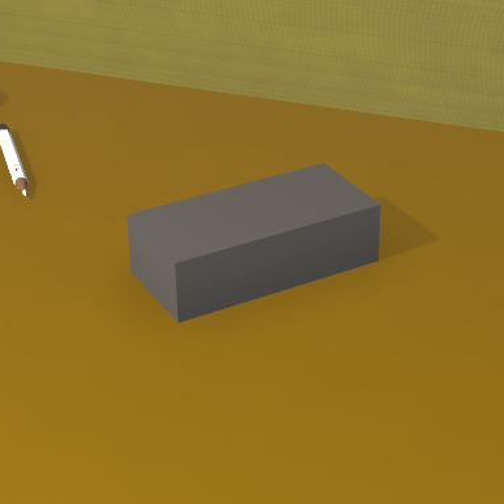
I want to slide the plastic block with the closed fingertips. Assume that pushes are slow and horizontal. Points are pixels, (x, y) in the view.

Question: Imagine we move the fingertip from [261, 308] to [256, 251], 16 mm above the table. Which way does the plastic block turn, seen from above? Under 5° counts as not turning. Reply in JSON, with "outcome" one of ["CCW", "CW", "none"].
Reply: {"outcome": "none"}

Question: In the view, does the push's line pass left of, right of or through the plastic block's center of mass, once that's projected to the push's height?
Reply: Through it

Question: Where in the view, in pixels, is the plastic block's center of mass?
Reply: [255, 238]

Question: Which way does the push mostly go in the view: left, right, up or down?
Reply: up
